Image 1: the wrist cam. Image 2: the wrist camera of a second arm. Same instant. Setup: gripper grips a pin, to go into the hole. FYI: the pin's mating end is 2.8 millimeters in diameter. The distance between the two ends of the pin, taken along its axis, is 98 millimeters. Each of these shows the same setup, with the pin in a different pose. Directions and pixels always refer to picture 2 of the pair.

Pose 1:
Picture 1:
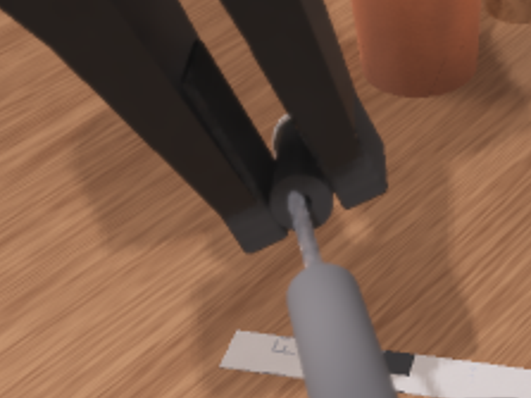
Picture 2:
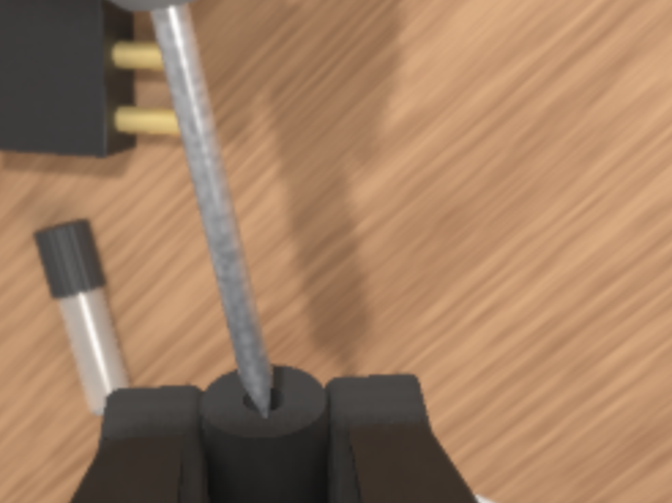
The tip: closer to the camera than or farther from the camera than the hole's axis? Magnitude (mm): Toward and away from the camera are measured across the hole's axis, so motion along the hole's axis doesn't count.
closer, 2.8 mm
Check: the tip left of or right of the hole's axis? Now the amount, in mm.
right, 0.1 mm
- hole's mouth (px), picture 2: [264, 399]
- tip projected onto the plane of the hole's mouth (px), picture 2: [266, 418]
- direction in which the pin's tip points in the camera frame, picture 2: [0.16, 0.88, 0.45]

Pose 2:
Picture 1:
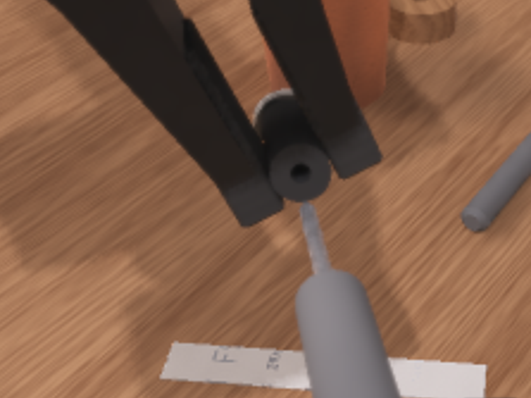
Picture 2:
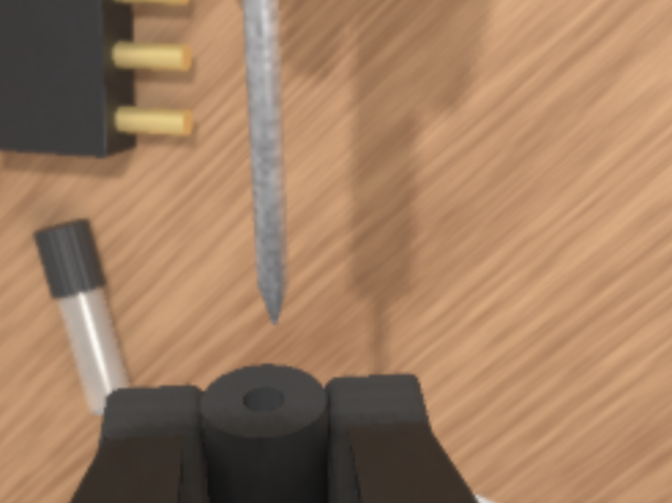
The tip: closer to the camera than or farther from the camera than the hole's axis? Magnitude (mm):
farther, 2.9 mm
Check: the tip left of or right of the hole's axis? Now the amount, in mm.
right, 1.3 mm
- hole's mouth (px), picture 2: [264, 399]
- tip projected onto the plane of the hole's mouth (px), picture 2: [277, 379]
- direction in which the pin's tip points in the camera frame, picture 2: [0.00, 0.87, 0.49]

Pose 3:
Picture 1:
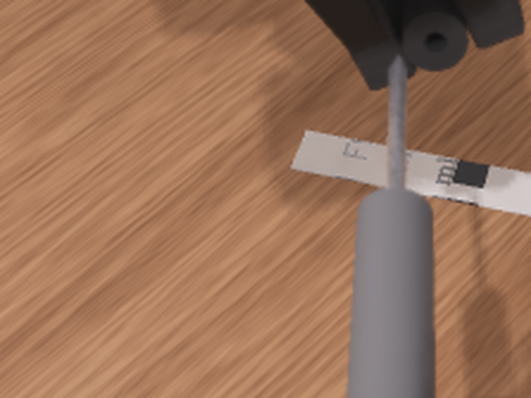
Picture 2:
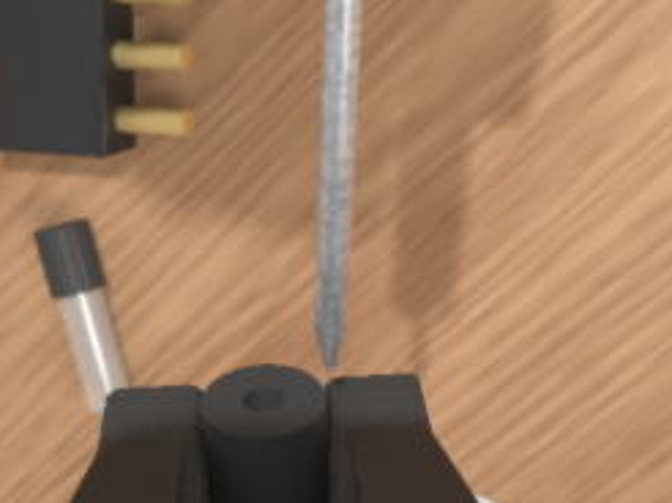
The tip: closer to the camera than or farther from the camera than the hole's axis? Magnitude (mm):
closer, 2.4 mm
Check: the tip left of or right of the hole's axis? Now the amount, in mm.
right, 5.6 mm
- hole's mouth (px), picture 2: [264, 399]
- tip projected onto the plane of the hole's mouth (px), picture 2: [329, 412]
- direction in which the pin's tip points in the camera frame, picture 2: [-0.05, 0.90, 0.44]
